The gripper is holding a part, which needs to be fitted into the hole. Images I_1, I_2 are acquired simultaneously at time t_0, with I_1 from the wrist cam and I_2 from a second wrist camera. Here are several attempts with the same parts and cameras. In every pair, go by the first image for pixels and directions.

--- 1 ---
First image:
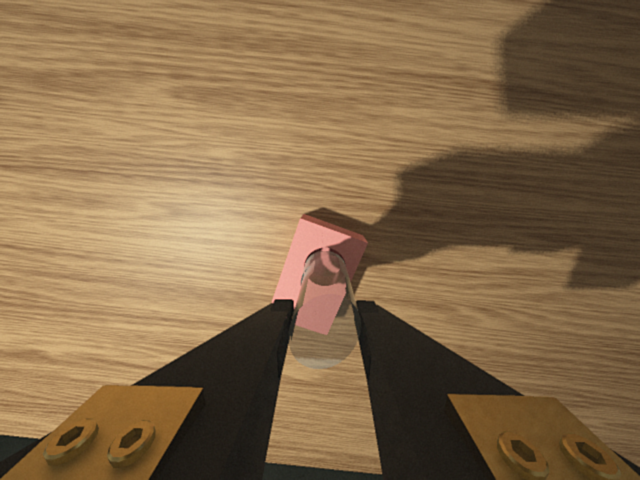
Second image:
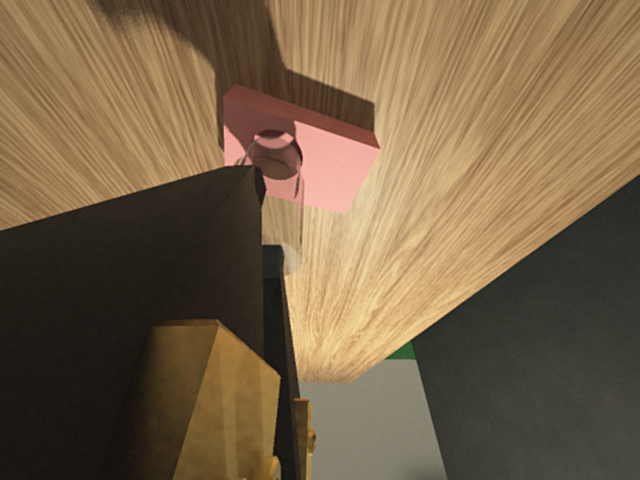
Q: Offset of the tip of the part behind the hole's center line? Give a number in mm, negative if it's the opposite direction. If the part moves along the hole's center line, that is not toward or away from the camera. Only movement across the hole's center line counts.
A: 0

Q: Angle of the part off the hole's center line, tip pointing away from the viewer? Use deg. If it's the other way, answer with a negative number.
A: 0
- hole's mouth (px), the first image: (324, 267)
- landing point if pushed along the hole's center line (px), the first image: (325, 267)
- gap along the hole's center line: 5 mm

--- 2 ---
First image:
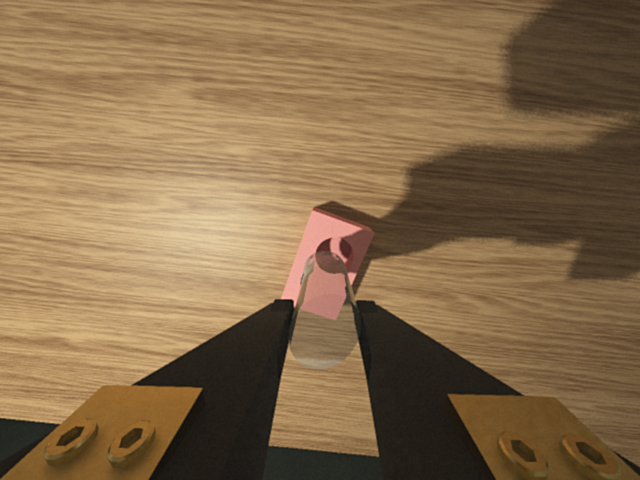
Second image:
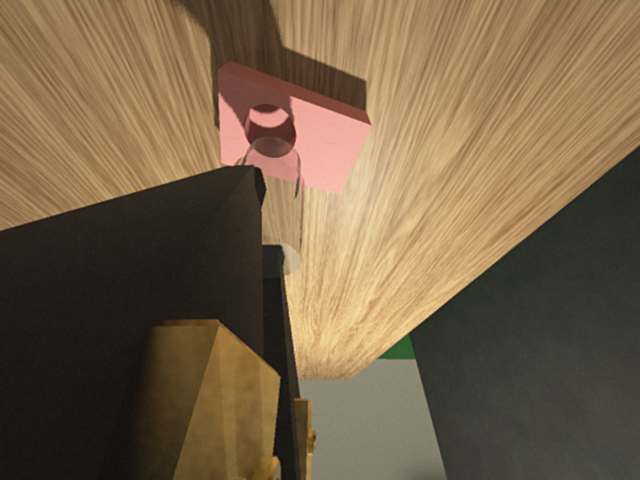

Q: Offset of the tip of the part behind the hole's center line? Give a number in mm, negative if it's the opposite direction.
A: 2

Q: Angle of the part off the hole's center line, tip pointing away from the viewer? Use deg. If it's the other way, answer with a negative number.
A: 0
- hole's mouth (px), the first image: (334, 256)
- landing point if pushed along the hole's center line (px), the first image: (324, 260)
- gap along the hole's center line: 15 mm

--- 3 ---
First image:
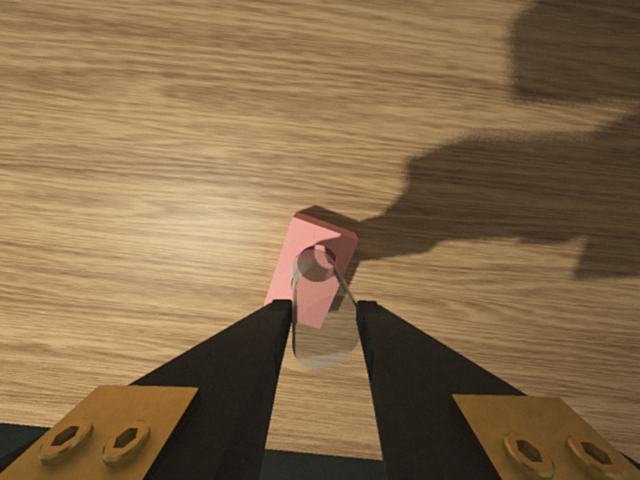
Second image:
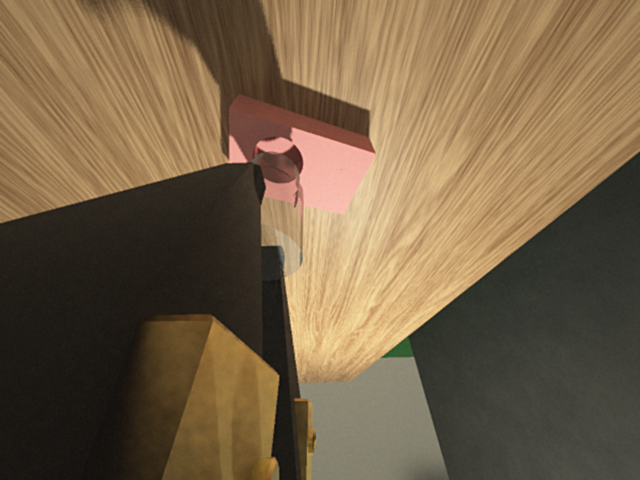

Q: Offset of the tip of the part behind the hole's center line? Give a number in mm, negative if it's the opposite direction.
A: -1
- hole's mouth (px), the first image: (317, 264)
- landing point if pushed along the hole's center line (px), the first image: (313, 262)
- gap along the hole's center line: 9 mm

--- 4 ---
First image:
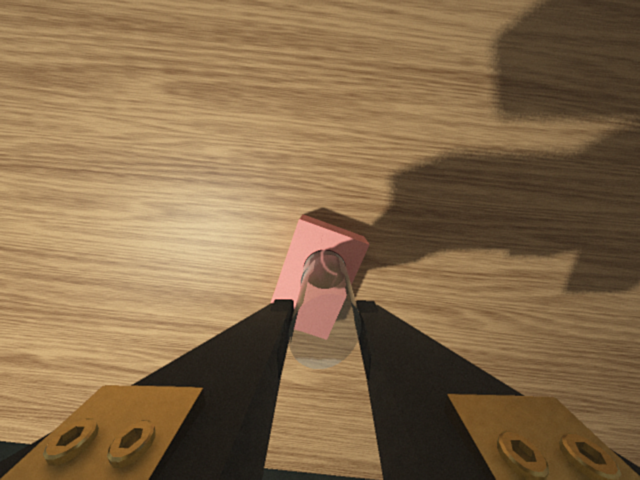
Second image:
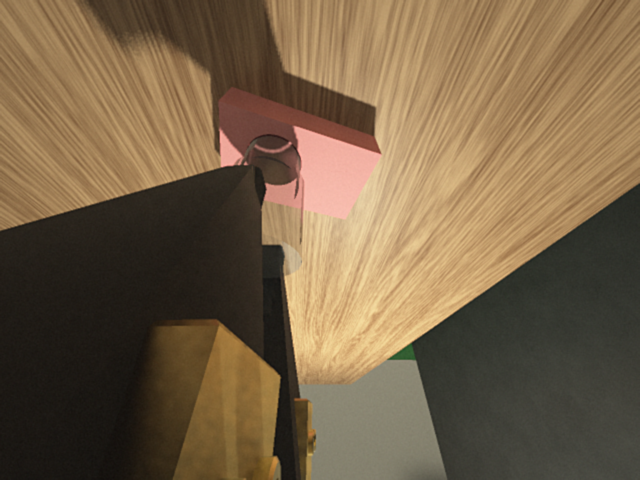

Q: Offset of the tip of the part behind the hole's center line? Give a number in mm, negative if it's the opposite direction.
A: 0

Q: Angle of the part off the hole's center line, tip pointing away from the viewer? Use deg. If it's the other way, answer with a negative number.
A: 0
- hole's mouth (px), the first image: (324, 269)
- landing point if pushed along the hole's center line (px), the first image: (324, 269)
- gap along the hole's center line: 0 mm

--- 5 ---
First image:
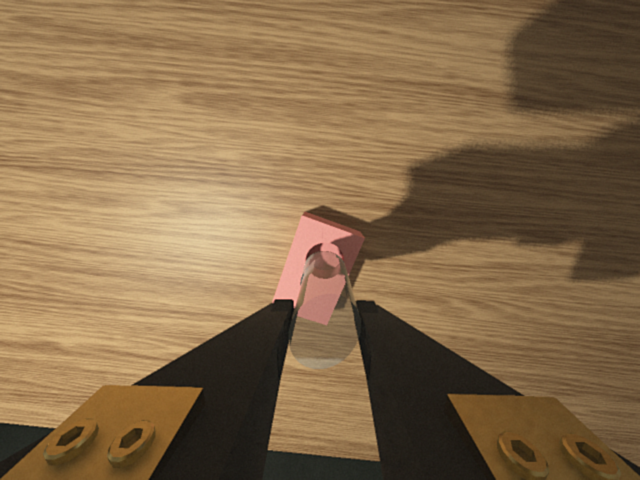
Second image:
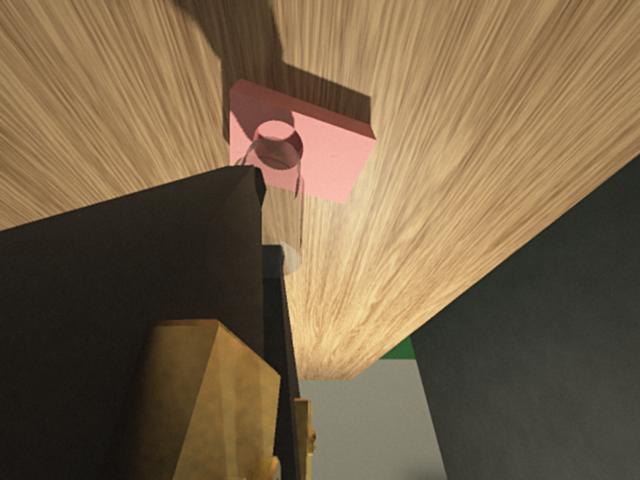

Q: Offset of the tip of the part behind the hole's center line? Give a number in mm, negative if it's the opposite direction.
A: 0

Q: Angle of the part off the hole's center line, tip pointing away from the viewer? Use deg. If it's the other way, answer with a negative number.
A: 0
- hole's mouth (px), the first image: (324, 261)
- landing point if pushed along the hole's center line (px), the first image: (324, 261)
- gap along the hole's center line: 14 mm

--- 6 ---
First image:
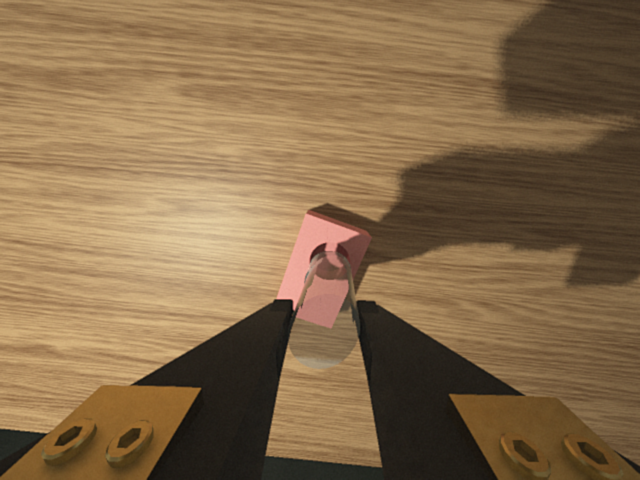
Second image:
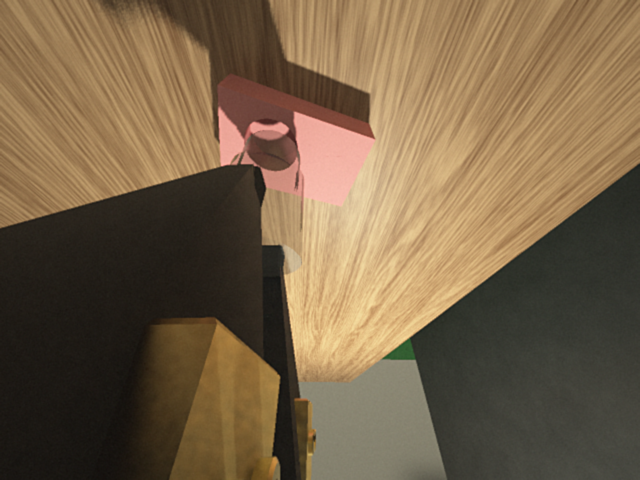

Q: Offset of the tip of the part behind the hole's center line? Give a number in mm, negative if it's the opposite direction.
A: 2

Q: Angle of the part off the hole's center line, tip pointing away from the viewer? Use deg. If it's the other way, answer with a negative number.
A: 0
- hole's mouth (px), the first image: (329, 261)
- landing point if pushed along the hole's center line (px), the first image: (329, 264)
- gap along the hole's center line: 8 mm
